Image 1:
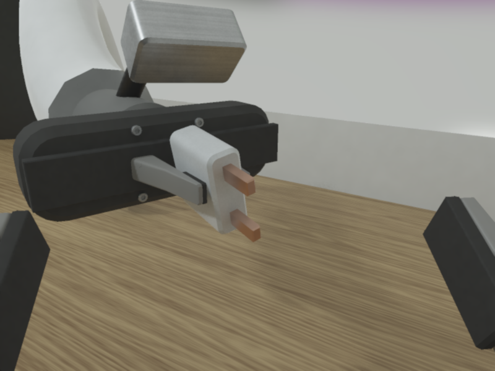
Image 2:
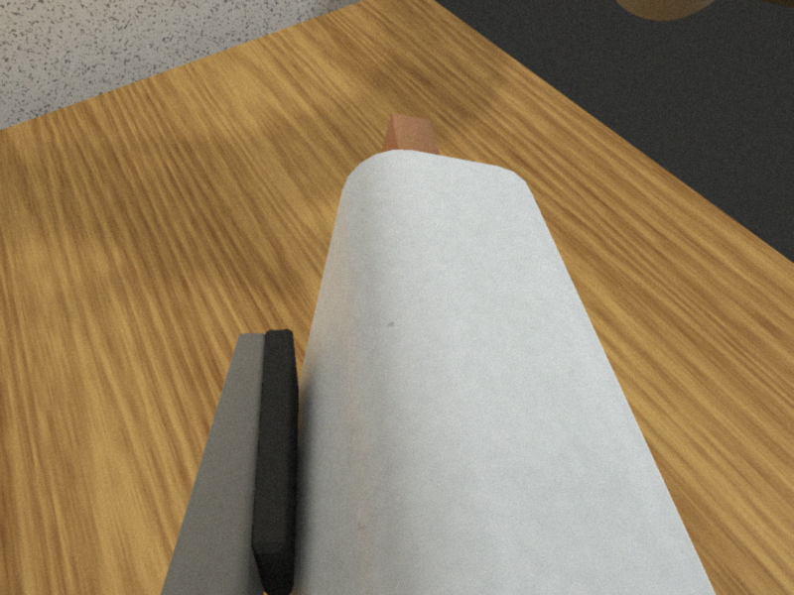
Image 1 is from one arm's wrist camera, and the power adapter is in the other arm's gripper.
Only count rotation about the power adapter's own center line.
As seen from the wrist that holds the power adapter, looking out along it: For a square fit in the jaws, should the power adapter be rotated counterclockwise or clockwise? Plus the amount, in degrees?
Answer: counterclockwise, 12°
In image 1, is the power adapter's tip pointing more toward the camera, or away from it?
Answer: toward
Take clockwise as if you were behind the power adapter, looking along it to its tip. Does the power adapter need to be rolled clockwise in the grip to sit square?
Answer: no
